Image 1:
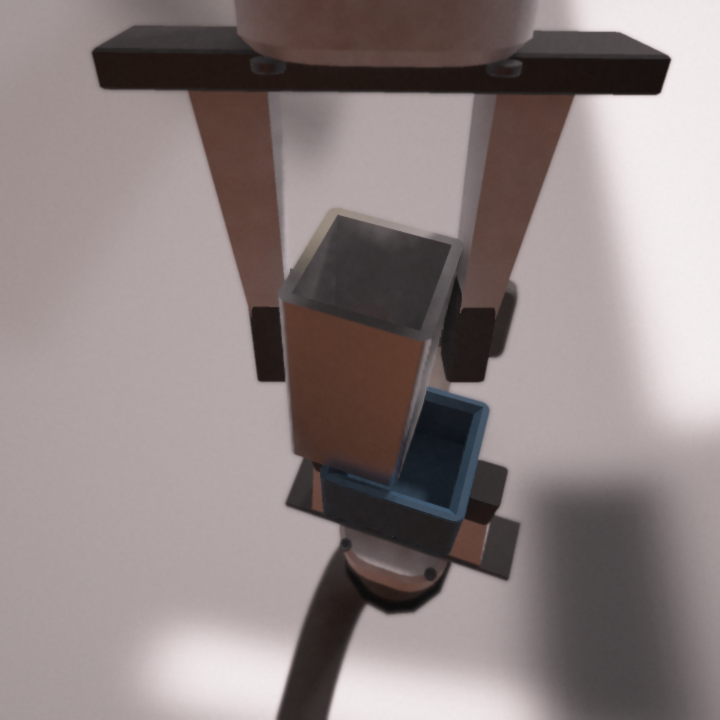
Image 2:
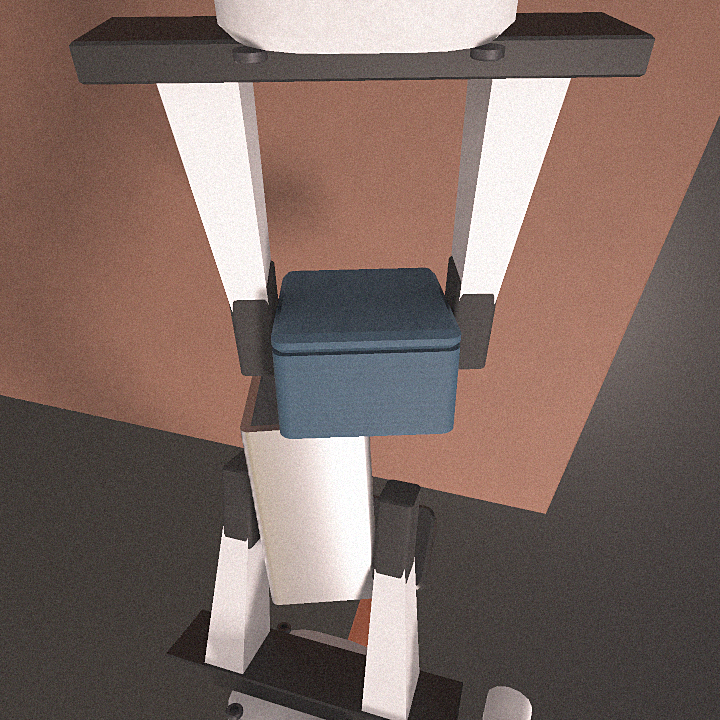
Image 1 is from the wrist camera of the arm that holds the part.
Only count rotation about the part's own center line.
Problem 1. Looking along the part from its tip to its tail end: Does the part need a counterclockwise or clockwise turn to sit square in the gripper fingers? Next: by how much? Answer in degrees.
clockwise, 19°
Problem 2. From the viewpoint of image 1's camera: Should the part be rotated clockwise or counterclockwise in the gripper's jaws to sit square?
counterclockwise
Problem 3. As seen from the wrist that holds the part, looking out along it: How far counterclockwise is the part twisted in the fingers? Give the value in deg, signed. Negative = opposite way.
-19
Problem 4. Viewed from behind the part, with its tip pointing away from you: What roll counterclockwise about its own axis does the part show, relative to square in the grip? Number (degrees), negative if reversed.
-19
